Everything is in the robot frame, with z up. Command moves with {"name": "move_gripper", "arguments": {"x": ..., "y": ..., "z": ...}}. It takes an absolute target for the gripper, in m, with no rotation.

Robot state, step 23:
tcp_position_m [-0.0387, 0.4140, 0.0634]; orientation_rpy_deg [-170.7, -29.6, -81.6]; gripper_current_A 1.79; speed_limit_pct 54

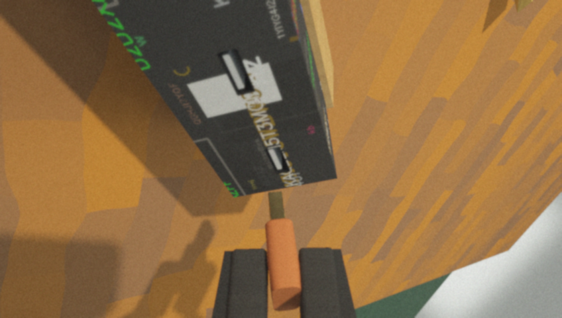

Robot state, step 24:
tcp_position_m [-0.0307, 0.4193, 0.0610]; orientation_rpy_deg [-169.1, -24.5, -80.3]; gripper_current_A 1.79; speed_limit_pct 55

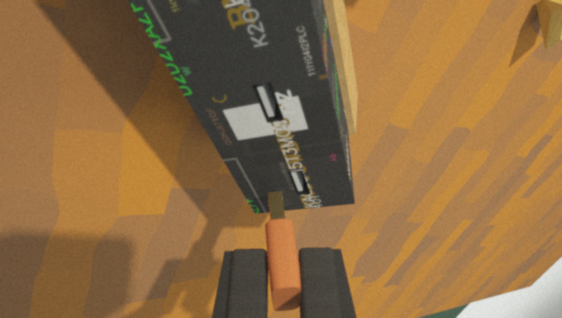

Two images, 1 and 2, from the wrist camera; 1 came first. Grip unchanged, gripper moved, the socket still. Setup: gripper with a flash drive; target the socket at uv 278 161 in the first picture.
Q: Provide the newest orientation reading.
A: [-169.1, -24.5, -80.3]
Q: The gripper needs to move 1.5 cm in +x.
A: {"name": "move_gripper", "arguments": {"x": -0.0157, "y": 0.4193, "z": 0.0610}}
